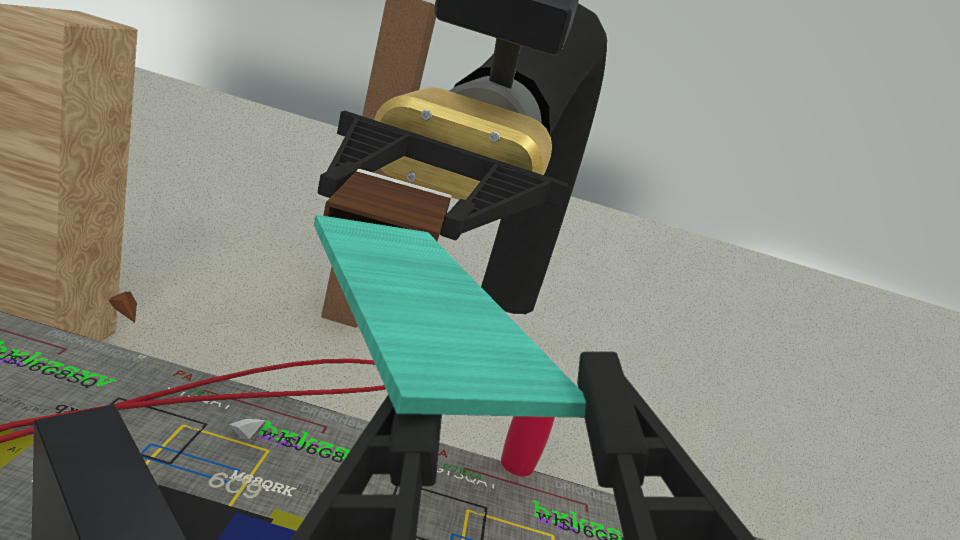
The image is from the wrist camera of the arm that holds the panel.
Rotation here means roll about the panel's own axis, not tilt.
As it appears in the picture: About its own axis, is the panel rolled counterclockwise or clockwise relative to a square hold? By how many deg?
Clockwise, 16 degrees
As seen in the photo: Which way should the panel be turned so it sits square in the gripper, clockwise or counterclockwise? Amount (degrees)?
Counterclockwise, 16 degrees
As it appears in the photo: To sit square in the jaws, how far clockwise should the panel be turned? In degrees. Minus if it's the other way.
-16
